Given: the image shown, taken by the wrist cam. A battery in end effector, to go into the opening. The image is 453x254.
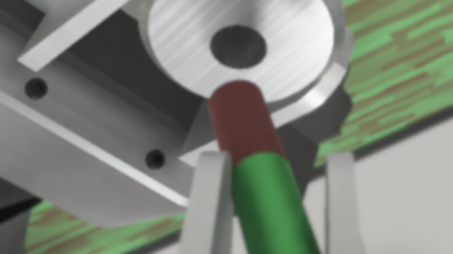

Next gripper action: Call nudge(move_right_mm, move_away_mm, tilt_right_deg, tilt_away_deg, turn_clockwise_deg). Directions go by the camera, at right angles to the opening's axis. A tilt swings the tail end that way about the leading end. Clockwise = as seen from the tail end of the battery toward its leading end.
nudge(-0.7, -4.2, -16, 5, 0)
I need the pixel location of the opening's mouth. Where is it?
(238, 47)
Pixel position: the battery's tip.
(235, 100)
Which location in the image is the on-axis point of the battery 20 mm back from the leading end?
(259, 177)
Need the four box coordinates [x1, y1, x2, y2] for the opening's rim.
[209, 25, 267, 69]
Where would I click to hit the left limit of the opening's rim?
(209, 44)
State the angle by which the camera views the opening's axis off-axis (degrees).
40
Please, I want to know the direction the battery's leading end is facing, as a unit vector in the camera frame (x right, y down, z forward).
[-0.29, -0.54, 0.79]
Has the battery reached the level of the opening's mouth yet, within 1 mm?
no
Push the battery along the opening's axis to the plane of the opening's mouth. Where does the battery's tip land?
(239, 64)
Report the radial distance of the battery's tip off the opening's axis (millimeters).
4.3
